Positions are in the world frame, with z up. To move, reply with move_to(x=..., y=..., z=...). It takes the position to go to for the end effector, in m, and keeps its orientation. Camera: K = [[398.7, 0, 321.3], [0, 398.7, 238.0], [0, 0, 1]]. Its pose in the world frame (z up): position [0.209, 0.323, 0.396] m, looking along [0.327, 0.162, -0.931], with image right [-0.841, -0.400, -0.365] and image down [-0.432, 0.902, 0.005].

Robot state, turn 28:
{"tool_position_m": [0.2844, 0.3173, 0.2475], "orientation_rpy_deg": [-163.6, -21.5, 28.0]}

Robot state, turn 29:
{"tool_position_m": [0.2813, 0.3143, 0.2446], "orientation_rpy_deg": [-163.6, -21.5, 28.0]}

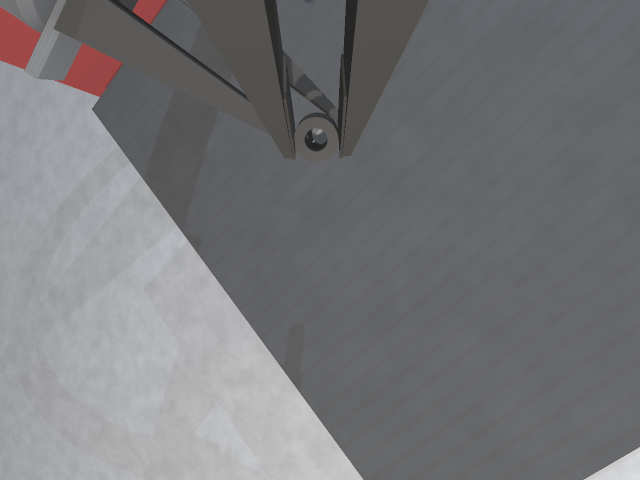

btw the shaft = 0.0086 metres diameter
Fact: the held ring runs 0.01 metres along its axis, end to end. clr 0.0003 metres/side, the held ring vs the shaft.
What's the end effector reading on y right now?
0.3143
